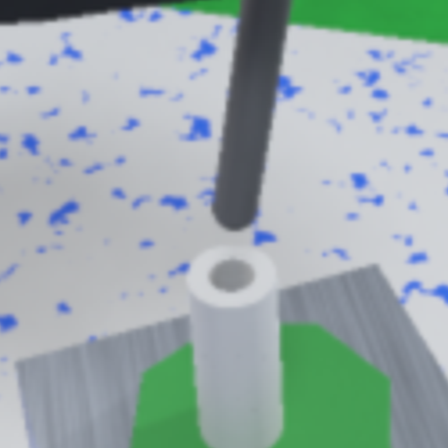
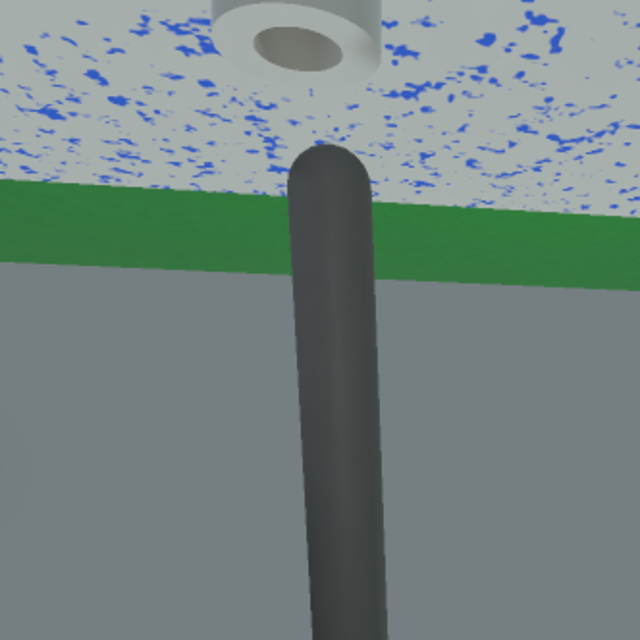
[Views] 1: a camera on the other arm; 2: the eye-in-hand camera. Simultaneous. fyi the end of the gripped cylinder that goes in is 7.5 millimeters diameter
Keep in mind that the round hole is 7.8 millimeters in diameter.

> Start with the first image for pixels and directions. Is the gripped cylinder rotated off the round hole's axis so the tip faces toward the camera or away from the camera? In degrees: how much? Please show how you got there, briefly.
If it were straight, the gripped cylinder would be seen about 49° from end-on
It's seen about 49° from end-on
Its tail end leans 49 - 49 = 0°
Final answer: 0 degrees
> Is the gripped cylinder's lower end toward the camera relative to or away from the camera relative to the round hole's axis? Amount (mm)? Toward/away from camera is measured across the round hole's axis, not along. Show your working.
The first image: tip at (232, 225), round hole at (231, 275)
The second image: tip at (327, 145), round hole at (298, 50)
Let g be the gap along the axis, d the offset away from the first image's camera, and s the offset to the right in the first image
s ≈ 0.7 mm
In the first image it looks 7.9 mm out along the axis: 0.73 g + 0.68 d = 7.9
In the second image it looks 7.2 mm out along the axis: 0.9 g - 0.19 d + 0.4 s = 7.2
Solving: g = 8.3 mm, d = 2.7 mm
Final answer: 2.7 mm away
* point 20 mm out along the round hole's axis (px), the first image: (225, 178)
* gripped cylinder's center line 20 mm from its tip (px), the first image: (247, 125)
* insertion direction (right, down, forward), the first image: [0.05, 0.84, 0.54]
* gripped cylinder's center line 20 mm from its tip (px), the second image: (338, 369)
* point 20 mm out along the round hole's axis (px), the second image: (296, 275)
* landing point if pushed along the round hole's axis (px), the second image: (328, 51)
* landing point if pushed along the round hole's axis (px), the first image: (234, 264)
